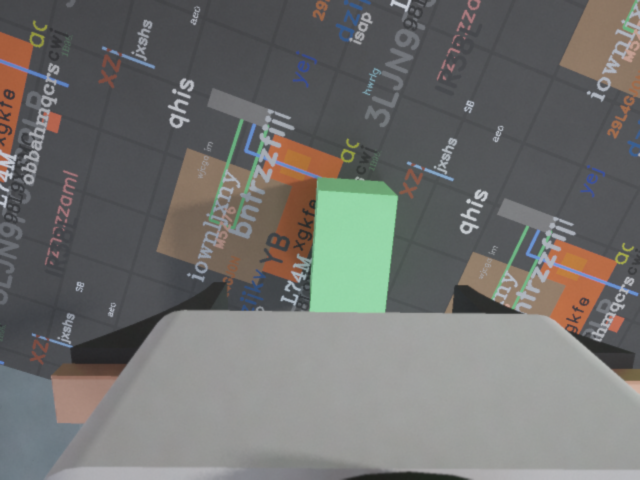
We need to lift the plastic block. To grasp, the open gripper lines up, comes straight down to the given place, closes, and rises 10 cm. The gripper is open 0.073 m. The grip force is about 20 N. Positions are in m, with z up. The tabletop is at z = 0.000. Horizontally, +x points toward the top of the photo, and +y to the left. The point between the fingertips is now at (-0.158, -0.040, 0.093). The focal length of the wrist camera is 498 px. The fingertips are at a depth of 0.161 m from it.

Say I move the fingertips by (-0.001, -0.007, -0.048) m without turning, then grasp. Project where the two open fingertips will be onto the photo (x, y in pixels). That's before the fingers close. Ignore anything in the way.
(262, 257) and (437, 259)

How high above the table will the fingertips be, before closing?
0.045 m

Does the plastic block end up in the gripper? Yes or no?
No
